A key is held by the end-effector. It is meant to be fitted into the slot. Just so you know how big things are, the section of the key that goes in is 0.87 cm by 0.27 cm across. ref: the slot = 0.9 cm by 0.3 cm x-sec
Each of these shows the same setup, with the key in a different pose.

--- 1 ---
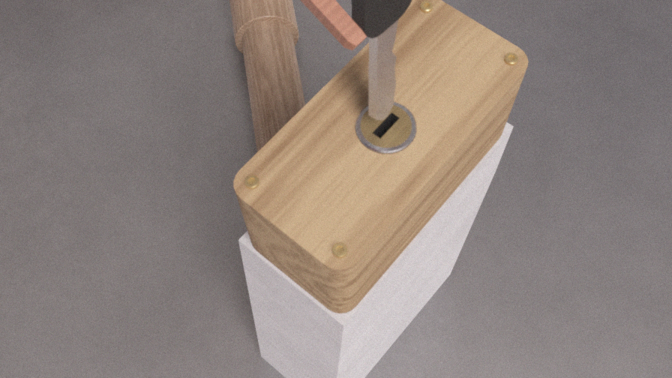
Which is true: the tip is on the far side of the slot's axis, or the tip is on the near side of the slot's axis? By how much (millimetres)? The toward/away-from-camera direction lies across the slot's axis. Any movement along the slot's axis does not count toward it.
Far side, 1.0 mm

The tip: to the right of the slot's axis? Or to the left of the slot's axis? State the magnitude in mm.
Left, 1.4 mm

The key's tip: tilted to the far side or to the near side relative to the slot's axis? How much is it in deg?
Near side, 9 degrees

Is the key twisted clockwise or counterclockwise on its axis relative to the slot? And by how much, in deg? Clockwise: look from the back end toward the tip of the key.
0 degrees
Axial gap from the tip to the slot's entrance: 3.6 mm

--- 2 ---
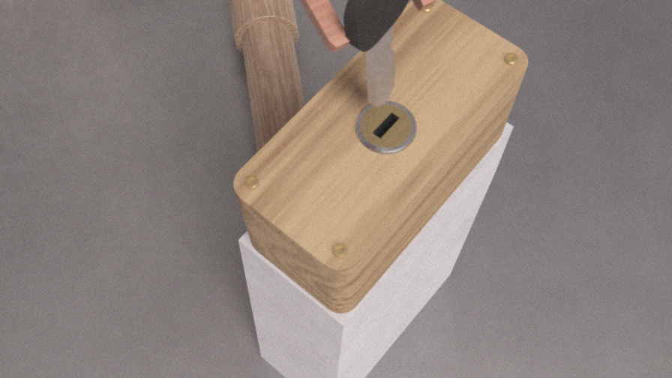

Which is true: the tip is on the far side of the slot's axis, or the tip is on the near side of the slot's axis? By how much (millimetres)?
Far side, 1.9 mm

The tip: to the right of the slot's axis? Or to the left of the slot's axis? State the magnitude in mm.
Left, 1.7 mm

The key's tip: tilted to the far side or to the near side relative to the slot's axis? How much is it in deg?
Far side, 6 degrees

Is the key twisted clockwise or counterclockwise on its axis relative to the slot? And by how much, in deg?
Counterclockwise, 1 degree
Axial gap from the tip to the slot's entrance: 10.7 mm

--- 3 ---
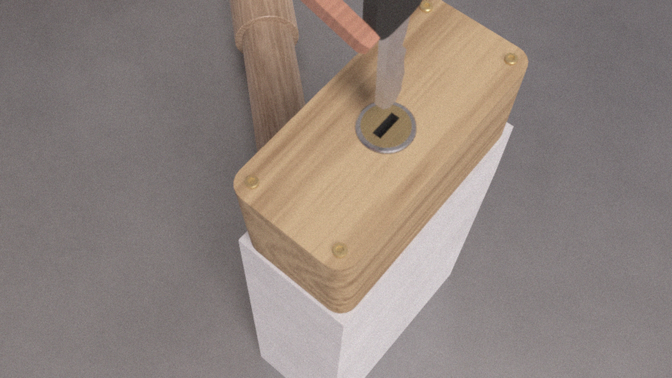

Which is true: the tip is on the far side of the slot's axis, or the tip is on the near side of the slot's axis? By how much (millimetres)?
0.0 mm

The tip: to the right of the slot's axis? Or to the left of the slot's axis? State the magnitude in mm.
0.0 mm

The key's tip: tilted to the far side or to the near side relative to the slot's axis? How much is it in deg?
0 degrees

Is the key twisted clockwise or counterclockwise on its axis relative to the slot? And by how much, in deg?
0 degrees
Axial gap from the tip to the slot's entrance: 11.9 mm

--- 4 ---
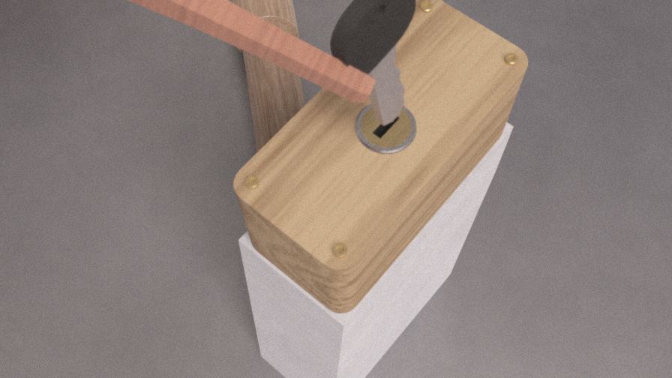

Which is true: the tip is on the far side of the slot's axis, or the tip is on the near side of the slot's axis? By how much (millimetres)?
Near side, 10.1 mm

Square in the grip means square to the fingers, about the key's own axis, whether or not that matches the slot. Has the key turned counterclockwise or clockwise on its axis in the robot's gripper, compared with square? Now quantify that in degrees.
Clockwise, 23 degrees

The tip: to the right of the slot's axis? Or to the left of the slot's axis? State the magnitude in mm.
Right, 1.3 mm

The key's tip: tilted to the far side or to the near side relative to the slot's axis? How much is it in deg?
Far side, 10 degrees

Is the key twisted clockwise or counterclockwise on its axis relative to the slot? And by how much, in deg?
Clockwise, 2 degrees
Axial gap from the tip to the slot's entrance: 21.7 mm

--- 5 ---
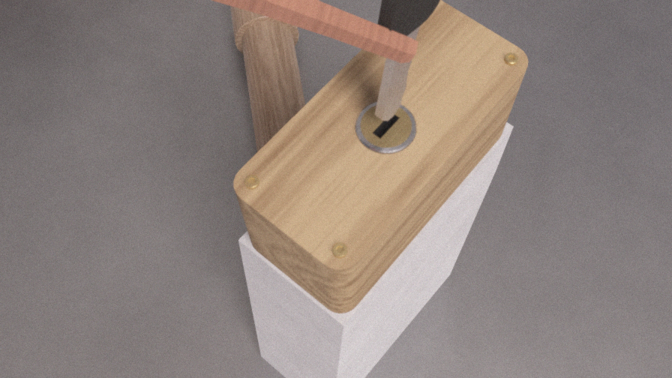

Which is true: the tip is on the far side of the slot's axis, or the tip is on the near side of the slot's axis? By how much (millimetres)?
0.0 mm

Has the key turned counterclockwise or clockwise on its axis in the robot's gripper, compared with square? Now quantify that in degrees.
Clockwise, 32 degrees

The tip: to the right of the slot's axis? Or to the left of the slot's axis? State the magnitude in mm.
0.0 mm

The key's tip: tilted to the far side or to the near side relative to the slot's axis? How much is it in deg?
Near side, 7 degrees

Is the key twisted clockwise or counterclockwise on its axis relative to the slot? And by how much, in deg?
Clockwise, 3 degrees
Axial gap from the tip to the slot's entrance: 5.3 mm

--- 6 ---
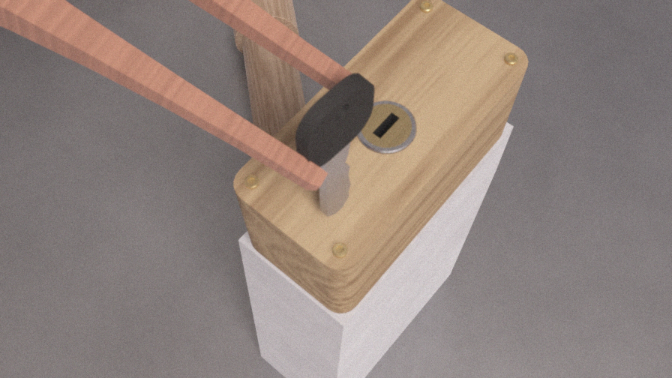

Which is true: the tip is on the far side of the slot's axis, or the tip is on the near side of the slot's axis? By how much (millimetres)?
Near side, 26.6 mm

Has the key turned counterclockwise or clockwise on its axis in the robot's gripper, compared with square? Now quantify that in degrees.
Clockwise, 18 degrees

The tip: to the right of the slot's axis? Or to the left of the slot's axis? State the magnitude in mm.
Left, 13.2 mm

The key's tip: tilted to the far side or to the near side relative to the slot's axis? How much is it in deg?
0 degrees

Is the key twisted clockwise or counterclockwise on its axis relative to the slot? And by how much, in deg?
Clockwise, 4 degrees
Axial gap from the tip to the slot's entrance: 0.2 mm

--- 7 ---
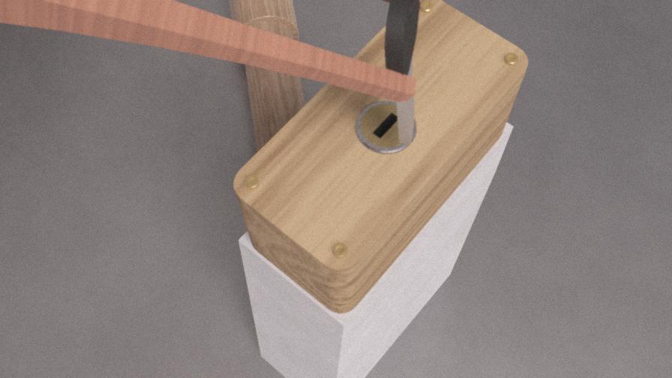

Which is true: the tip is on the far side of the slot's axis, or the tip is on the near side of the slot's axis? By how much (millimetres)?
Near side, 8.5 mm

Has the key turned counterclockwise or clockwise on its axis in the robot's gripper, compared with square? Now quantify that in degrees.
Clockwise, 7 degrees

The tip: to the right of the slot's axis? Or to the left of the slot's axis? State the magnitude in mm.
Right, 6.1 mm

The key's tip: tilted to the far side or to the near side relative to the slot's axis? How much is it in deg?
0 degrees

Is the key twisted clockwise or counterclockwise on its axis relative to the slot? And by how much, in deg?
Counterclockwise, 28 degrees
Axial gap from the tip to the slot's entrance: 10.2 mm

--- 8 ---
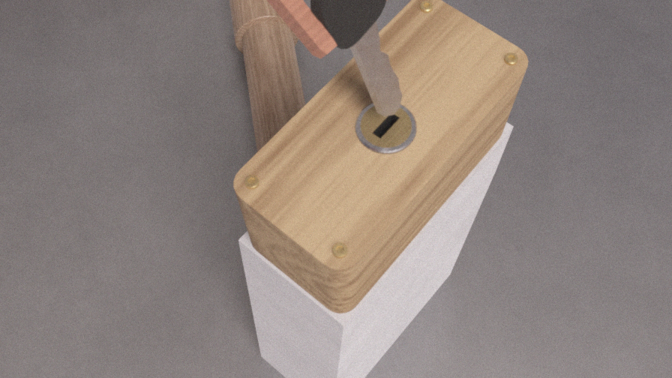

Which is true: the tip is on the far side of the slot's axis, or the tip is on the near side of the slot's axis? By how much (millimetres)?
Far side, 1.8 mm

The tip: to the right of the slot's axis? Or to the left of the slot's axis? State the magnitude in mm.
Right, 1.5 mm

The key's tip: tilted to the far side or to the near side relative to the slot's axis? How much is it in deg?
Near side, 2 degrees

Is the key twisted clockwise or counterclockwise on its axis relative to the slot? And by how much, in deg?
0 degrees
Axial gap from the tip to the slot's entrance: 5.9 mm
